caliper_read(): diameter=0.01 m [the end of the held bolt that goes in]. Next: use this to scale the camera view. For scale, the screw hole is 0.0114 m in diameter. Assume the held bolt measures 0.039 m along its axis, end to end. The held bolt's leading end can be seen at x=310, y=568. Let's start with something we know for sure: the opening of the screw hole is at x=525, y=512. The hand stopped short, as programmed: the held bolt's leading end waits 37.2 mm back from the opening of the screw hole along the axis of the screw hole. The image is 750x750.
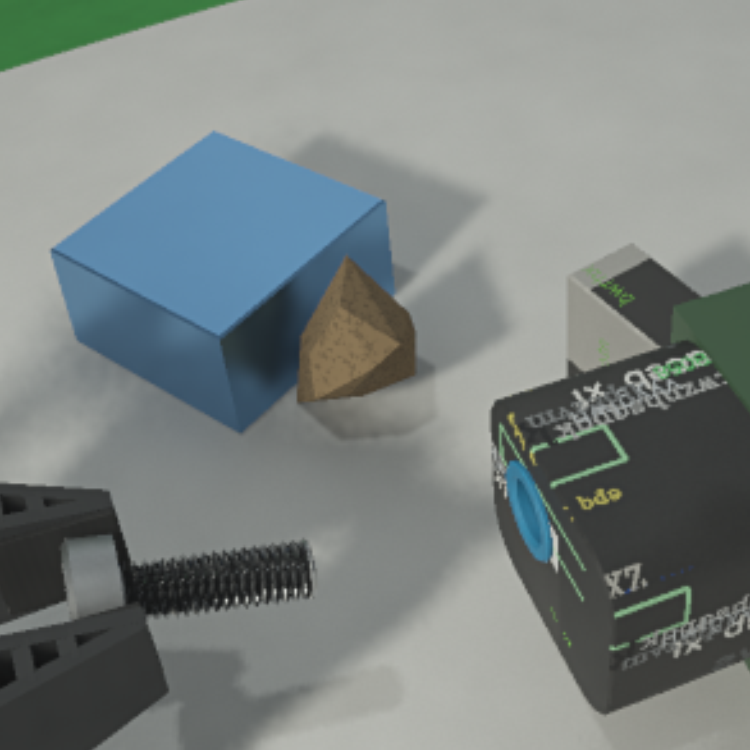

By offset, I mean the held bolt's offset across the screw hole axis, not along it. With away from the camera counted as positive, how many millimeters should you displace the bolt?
3 mm
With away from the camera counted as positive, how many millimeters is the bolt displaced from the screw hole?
-3 mm
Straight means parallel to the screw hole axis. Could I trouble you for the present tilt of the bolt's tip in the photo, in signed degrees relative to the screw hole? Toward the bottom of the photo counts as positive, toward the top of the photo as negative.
+9°
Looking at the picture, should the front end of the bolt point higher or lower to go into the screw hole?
higher
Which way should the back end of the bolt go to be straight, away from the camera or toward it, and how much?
Away from the camera, 6 degrees.
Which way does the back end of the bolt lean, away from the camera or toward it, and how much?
Toward the camera, 6 degrees.
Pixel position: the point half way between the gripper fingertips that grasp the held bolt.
x=138, y=589
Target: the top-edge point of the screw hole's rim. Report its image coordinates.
x=514, y=480
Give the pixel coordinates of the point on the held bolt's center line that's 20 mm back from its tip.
x=186, y=585
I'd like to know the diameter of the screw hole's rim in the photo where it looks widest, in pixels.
68
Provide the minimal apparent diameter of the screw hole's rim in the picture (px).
17
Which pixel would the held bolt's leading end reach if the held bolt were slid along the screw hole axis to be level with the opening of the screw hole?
x=525, y=498
